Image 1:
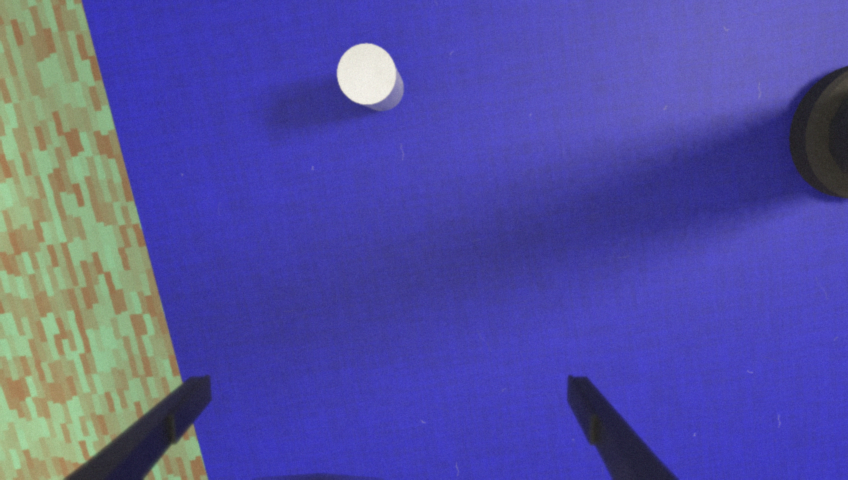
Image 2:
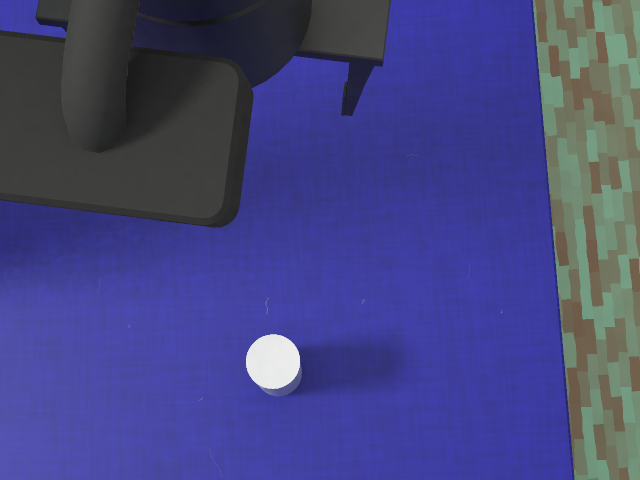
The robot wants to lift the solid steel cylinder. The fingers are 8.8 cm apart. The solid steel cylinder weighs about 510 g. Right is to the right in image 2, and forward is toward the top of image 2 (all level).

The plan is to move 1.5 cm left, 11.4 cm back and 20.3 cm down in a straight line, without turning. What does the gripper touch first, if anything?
Nothing
